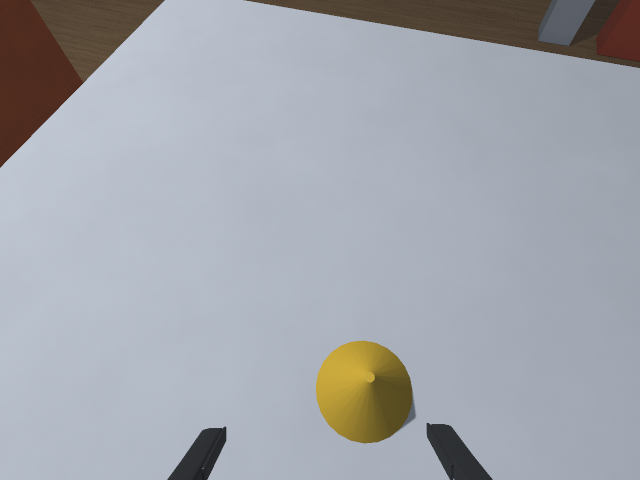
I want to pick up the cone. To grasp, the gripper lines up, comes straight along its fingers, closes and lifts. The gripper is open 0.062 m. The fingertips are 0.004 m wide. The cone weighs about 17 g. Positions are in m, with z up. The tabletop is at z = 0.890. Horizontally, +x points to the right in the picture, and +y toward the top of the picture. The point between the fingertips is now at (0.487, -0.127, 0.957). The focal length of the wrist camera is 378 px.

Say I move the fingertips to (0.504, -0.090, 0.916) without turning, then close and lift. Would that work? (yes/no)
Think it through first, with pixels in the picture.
Open fingertips: (297, 346) and (433, 344)
Their height above the table: 0.026 m
Way in: clear.
Between the pads: nothing. They close 0.006 m to the side of it.
Answer: no

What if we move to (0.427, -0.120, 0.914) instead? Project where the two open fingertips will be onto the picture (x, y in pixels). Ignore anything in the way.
(111, 420) and (258, 417)

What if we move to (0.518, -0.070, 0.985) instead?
(327, 228) and (520, 224)

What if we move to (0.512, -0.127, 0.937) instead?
(310, 436) and (485, 433)
